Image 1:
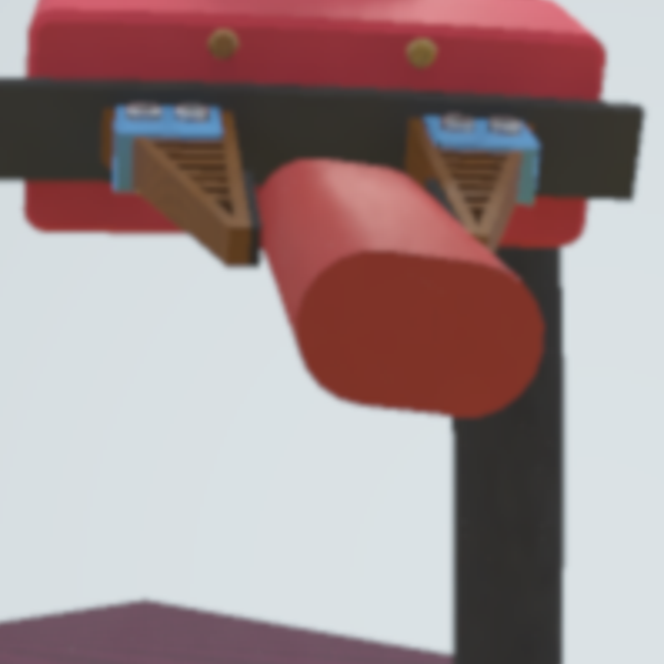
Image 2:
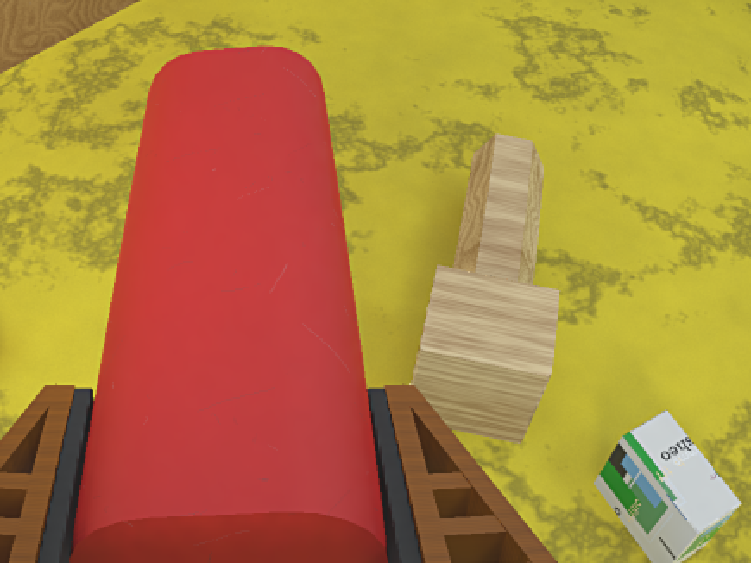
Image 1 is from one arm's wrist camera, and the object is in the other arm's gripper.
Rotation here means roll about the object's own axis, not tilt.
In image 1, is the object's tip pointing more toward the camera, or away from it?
toward

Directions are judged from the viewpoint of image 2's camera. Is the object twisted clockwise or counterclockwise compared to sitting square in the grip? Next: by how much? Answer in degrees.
counterclockwise, 5.4°

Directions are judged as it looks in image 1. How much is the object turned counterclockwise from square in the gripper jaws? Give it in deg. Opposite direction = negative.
-5.4
